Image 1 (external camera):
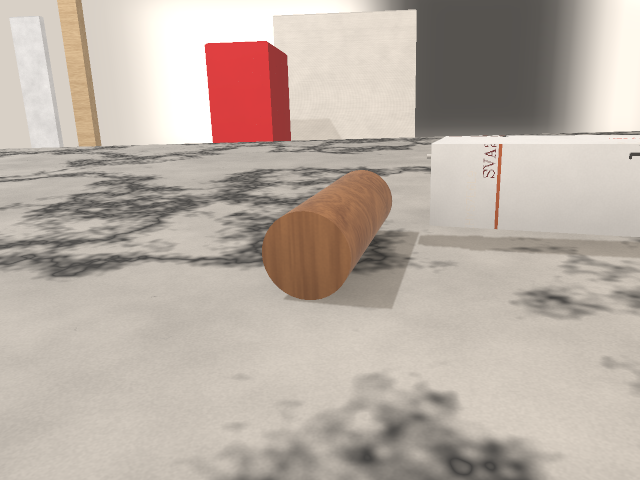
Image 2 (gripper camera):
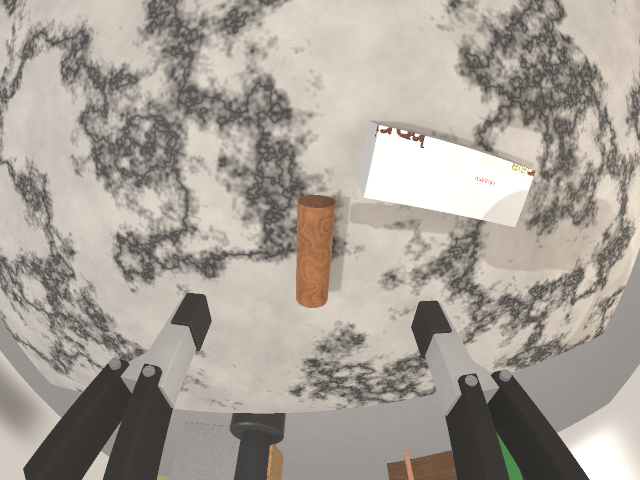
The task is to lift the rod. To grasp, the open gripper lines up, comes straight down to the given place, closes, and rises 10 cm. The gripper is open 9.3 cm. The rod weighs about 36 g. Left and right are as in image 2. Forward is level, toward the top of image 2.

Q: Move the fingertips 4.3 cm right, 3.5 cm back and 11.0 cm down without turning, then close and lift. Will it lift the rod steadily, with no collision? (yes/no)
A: no

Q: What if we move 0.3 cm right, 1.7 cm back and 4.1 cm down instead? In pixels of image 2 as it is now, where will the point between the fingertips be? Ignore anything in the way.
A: [319, 289]

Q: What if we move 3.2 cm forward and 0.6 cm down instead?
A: [310, 243]

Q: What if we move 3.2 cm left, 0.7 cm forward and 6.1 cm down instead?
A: [260, 237]

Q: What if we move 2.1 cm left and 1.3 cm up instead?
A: [259, 334]
